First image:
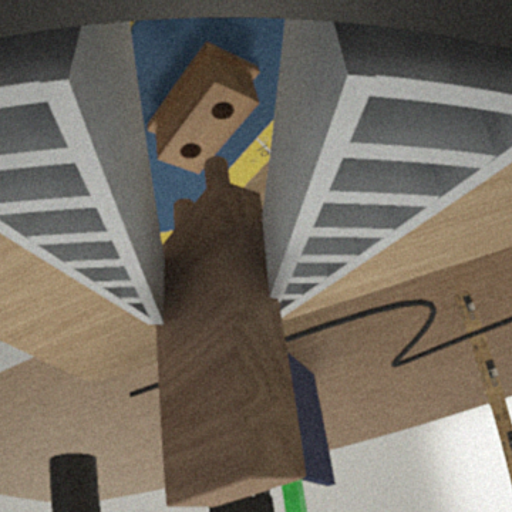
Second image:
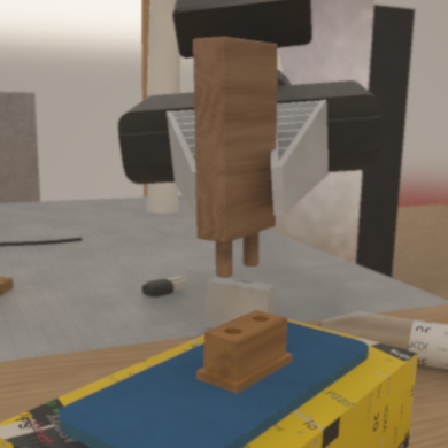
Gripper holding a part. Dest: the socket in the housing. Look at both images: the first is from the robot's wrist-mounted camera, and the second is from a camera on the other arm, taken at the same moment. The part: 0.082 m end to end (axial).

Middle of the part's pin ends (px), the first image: (199, 184)
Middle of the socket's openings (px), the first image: (206, 131)
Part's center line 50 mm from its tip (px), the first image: (214, 349)
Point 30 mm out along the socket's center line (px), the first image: (217, 203)
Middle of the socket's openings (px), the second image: (247, 324)
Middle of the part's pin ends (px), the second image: (238, 270)
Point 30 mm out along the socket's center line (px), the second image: (249, 249)
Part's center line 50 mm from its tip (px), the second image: (237, 136)
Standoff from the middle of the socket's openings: 21.9 mm
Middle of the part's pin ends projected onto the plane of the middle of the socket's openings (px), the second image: (236, 324)
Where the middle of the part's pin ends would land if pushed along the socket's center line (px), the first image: (192, 133)
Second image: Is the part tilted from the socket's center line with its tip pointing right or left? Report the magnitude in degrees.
Right, 2°
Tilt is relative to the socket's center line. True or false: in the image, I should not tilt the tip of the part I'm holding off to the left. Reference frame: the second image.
False
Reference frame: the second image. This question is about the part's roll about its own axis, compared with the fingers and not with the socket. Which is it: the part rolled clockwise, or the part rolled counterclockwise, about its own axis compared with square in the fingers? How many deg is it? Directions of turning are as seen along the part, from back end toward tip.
Clockwise, 30°
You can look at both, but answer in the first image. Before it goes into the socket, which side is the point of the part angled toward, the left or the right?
It's angled toward the right.
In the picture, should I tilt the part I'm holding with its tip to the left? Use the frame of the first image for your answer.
Yes
